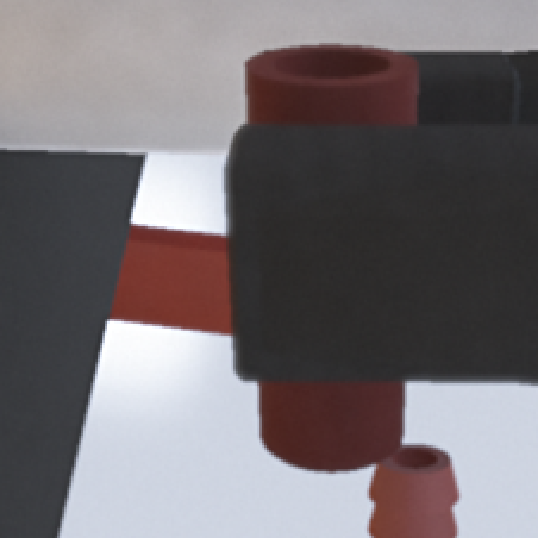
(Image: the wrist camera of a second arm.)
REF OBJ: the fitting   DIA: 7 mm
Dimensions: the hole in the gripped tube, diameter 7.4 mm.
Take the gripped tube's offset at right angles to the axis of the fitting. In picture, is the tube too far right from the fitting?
No

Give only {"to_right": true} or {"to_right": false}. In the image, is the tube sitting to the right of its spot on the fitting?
{"to_right": false}

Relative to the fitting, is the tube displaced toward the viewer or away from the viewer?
Toward the viewer

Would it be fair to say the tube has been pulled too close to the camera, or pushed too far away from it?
pulled

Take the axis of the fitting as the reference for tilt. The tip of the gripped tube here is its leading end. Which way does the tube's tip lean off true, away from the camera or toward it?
Away
